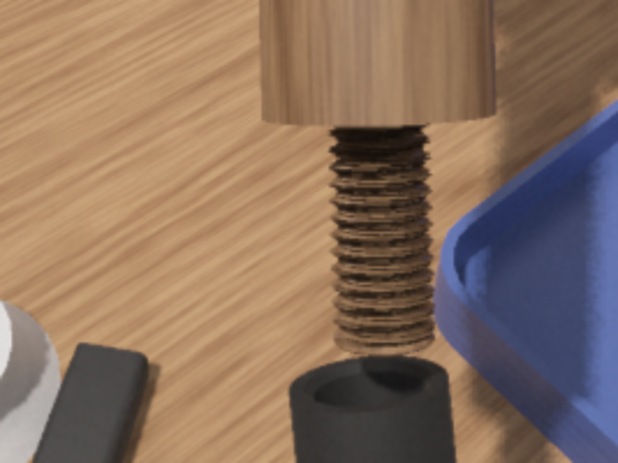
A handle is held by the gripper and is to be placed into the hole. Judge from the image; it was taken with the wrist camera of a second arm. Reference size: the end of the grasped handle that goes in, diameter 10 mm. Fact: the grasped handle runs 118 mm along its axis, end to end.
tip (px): [384, 341]
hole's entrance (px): [368, 381]
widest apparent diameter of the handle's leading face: 101 px
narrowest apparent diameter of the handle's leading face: 30 px
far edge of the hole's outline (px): [367, 363]
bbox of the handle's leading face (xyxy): [333, 327, 434, 357]
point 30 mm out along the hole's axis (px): [339, 79]
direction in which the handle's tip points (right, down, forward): [0.03, 1.00, 0.04]
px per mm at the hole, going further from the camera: 3.5
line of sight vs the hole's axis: 71°
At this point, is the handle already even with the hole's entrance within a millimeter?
no
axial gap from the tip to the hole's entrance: 5 mm
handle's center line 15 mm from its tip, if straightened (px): [369, 185]
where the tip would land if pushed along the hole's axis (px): [389, 392]
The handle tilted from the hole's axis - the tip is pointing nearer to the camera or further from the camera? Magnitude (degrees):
1° nearer
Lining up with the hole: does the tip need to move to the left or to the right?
left
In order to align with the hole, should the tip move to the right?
no
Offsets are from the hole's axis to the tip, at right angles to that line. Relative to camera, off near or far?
Near
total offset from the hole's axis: 4 mm
